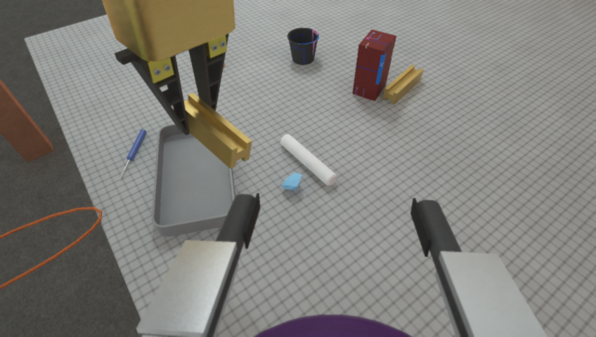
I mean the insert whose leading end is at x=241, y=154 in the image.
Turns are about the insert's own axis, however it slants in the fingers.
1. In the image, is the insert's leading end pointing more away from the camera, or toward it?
toward
